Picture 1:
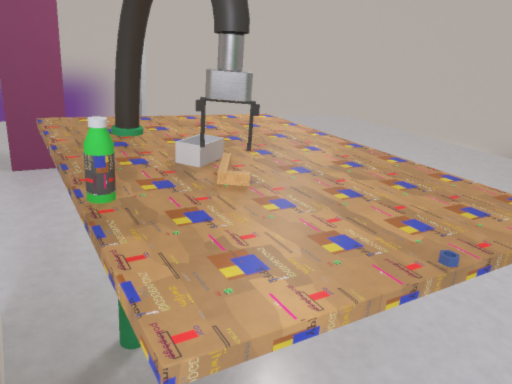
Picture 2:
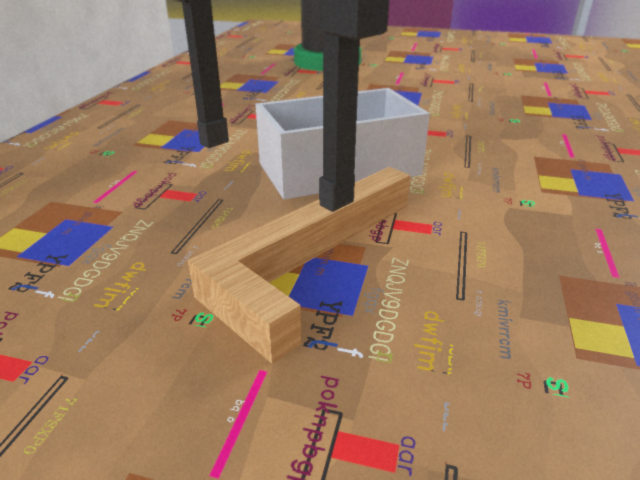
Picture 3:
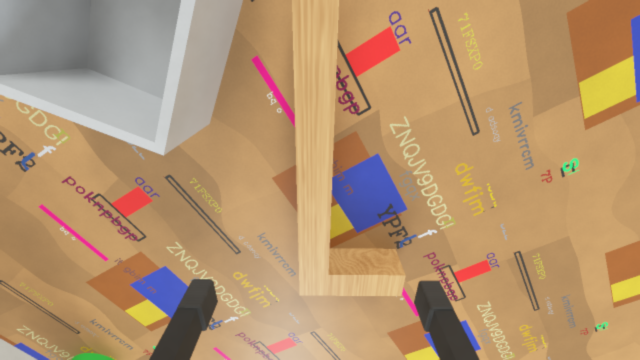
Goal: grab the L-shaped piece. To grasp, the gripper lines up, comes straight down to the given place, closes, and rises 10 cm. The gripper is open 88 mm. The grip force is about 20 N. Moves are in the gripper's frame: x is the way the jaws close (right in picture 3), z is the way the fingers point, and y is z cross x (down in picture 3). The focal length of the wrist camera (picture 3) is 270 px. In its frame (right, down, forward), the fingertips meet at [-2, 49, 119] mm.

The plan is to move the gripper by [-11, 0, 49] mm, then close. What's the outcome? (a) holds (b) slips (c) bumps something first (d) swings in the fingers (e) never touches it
a

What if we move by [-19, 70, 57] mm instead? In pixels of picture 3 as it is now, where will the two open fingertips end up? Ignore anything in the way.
[231, 296] and [350, 296]

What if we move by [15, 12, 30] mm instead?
[263, 263] and [420, 264]

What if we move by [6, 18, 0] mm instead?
[235, 318] and [422, 319]

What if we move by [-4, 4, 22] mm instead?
[223, 261] and [392, 262]

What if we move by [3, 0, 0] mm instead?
[223, 290] and [423, 291]

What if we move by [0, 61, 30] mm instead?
[247, 322] and [384, 322]

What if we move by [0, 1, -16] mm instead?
[201, 326] and [429, 327]
